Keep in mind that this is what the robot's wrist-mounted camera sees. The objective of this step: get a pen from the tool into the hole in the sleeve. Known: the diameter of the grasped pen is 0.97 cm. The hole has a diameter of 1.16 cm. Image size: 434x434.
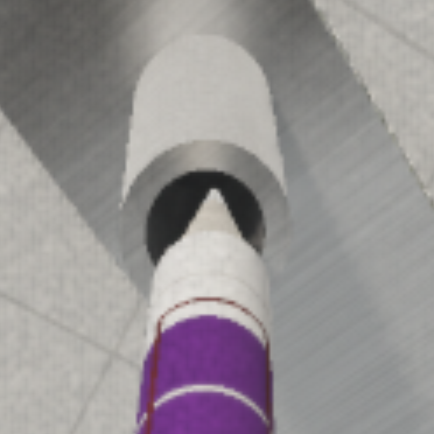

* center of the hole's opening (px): [205, 234]
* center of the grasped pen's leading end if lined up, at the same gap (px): [205, 238]
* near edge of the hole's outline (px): [202, 169]
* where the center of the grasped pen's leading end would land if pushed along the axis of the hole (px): [214, 190]

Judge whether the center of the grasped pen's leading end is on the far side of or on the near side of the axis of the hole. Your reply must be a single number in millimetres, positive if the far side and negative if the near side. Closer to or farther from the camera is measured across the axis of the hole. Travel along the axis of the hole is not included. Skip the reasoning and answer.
-3.9

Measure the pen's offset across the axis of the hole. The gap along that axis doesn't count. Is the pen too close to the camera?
Yes.

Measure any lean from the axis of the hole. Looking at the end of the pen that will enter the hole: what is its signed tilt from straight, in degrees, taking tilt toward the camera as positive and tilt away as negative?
3°

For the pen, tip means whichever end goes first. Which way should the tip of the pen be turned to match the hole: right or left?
Left

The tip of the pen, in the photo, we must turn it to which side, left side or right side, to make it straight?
left
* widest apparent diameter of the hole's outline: 126 px
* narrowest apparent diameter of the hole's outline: 119 px
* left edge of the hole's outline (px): [145, 237]
